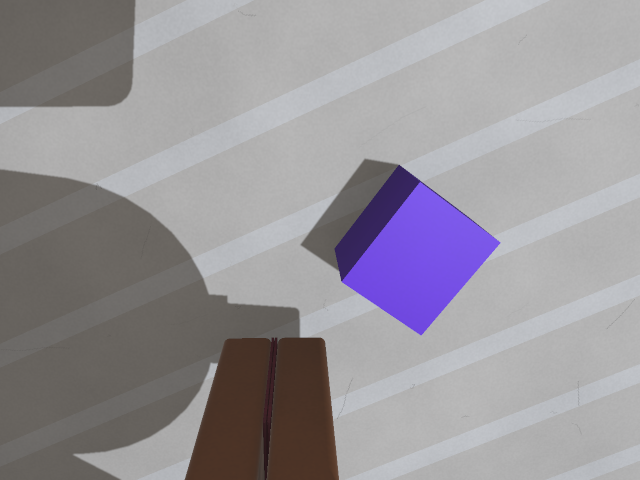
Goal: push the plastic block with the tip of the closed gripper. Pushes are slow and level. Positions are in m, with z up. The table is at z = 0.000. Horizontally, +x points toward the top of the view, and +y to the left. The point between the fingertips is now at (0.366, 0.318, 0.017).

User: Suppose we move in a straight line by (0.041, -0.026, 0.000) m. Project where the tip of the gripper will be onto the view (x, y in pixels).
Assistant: (377, 219)

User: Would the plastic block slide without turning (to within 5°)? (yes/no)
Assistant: no

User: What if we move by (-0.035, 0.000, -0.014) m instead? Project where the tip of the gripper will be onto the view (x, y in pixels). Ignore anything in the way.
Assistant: (280, 440)
